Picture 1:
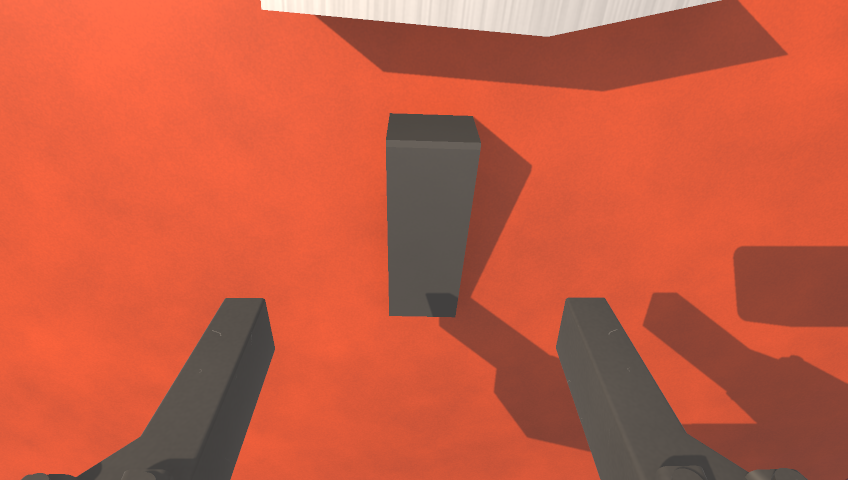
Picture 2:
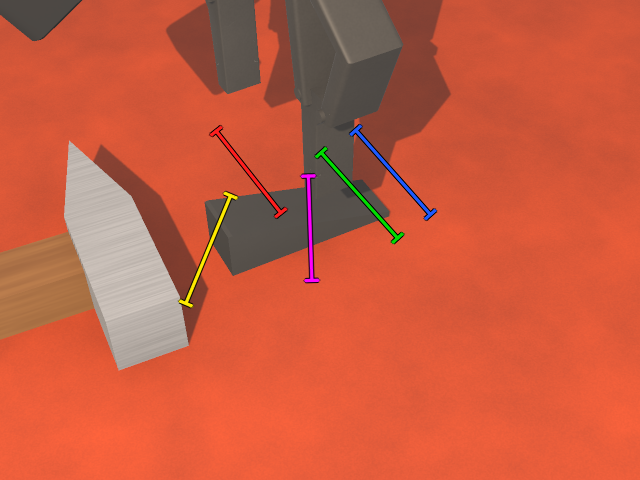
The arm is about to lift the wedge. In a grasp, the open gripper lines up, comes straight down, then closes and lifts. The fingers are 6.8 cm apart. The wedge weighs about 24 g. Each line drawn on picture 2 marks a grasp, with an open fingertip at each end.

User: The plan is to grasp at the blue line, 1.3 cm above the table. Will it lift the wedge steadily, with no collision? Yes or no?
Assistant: No
